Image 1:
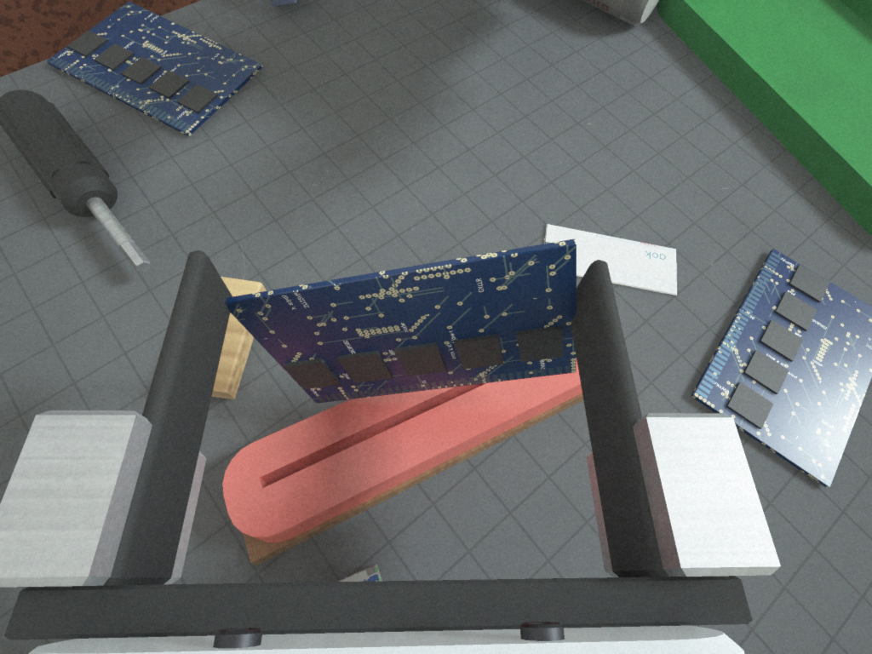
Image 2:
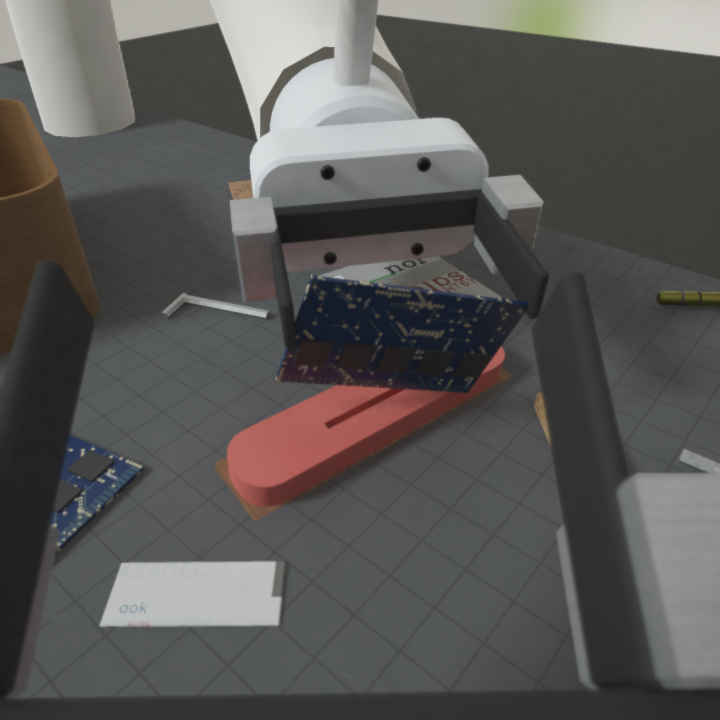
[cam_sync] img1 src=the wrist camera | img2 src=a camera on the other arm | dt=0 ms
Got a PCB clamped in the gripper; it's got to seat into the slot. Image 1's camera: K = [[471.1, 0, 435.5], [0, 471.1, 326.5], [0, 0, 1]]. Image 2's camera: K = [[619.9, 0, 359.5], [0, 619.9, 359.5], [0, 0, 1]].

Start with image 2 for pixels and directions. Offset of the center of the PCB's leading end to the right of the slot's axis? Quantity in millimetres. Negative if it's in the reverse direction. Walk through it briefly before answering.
Leading end at (376, 386), slot at (407, 384)
Gap along the axis ≈ 8.2 mm
Pushed straight in, it lands at (374, 402)
Its miss has a component of 29.7 px to the left
Scale that way ≈ 2.81 px/mm
Offset = 29.7 / 2.81 = 10.6 mm
Final answer: -10.6
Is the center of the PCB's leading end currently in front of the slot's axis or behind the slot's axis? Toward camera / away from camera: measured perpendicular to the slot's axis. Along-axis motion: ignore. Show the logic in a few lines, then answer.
Image 2: leading end at (376, 386), slot at (407, 384)
Image 1: leading end at (439, 386), slot at (389, 422)
Let g be the gap along the axis, d the offset away from image 2's camera, and s the offset to the right in image 2
s ≈ -10.6 mm
In image 2 it looks -2.5 mm out along the axis: 0.7 g + 0.71 d + 0.02 s = -2.5
In image 1 it looks 5.7 mm out along the axis: 0.34 g - 0.77 d + 0.54 s = 5.7
Solving: g = 8.1 mm, d = -11.2 mm
Final answer: in front
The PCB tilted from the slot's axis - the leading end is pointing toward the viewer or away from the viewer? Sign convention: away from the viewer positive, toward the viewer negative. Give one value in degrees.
1
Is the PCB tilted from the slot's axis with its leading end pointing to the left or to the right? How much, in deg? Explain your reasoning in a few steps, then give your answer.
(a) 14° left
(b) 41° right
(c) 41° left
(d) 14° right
Leading end at (376, 386)
30 mm back along its center line: (409, 326)
If it were straight, that would be at (385, 319)
The difference has a component of 24.3 px to the right
At about 3.25 px/mm, that's 24.3 / 3.25 = 7.5 mm
Its back end leans asin(7.5 / 30) = 14° that way, so its leading end points to the left
Final answer: a
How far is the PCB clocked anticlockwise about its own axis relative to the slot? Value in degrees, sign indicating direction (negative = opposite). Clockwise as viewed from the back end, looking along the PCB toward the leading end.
-25
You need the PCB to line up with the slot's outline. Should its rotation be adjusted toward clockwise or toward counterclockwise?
It should be adjusted toward counterclockwise.
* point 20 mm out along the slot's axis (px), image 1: (382, 394)
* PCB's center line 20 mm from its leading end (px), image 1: (420, 345)
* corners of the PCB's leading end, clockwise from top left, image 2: (279, 378), (463, 389), (464, 393), (280, 382)
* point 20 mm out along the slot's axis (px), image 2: (414, 343)
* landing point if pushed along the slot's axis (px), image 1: (439, 398)
